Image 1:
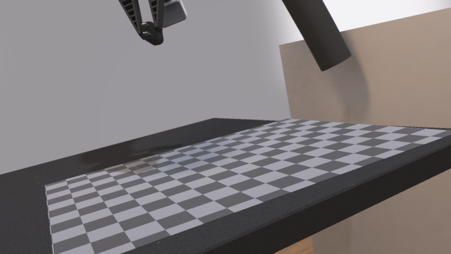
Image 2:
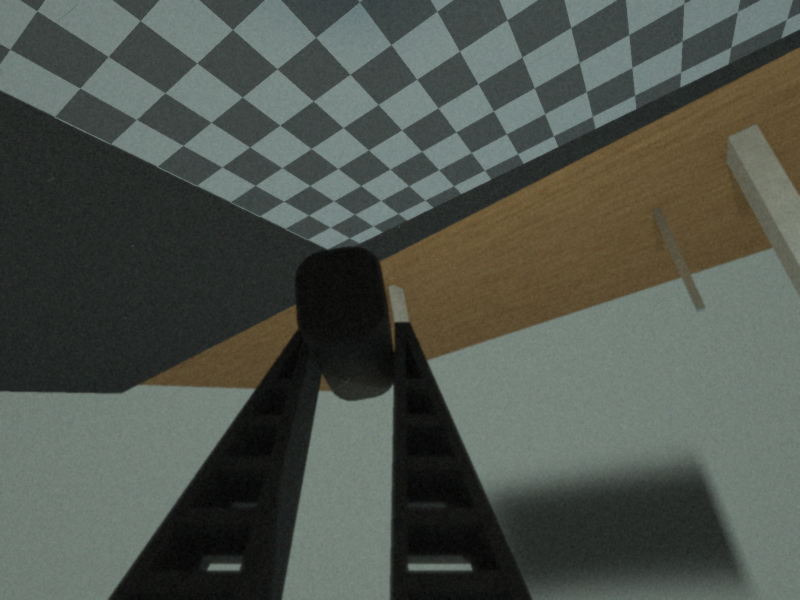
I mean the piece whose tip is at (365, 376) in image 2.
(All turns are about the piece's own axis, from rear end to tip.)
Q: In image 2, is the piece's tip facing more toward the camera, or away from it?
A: away
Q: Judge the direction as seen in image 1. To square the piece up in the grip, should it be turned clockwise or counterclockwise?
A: counterclockwise
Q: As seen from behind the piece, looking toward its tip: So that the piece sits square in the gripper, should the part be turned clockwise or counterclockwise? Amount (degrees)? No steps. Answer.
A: clockwise, 9°
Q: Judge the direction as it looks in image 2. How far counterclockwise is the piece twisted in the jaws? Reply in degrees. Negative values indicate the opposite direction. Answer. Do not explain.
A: 9
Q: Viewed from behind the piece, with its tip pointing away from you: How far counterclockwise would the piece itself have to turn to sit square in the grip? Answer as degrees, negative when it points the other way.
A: -9
